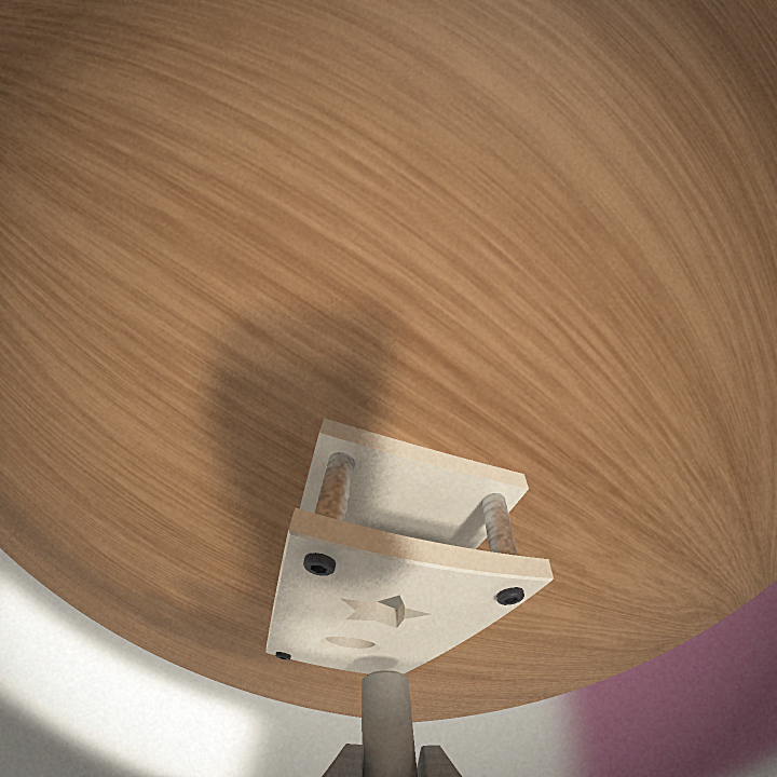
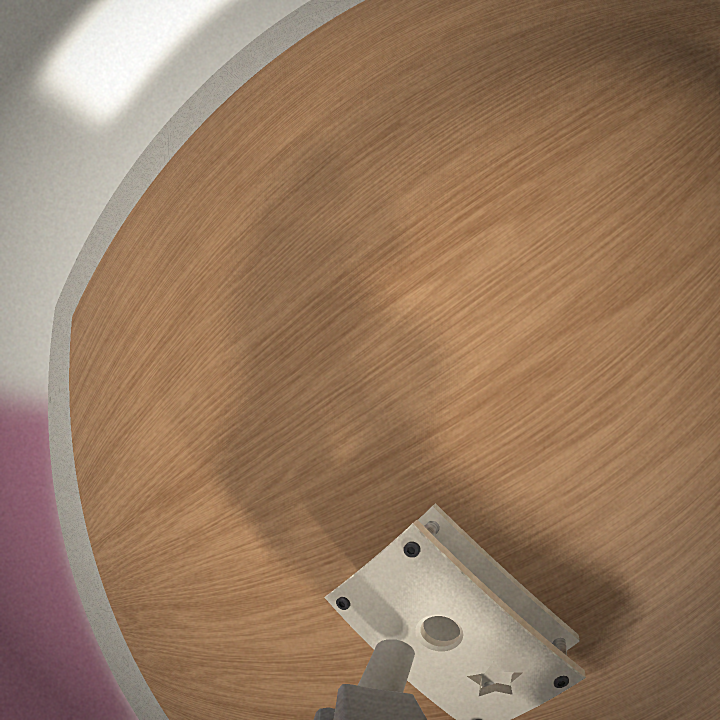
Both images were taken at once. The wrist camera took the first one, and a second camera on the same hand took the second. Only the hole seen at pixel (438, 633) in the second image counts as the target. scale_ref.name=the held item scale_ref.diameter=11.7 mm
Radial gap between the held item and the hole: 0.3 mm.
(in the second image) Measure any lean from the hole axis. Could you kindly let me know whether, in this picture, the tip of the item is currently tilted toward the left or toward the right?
The tip is tilted toward the left.

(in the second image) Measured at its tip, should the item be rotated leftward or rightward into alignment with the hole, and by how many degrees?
Rightward, 11°

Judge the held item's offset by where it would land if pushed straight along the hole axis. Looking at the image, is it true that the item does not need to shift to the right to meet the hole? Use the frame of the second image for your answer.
No

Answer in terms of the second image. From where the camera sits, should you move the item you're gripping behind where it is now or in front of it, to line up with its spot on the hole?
In front

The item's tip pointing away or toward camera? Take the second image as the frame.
toward
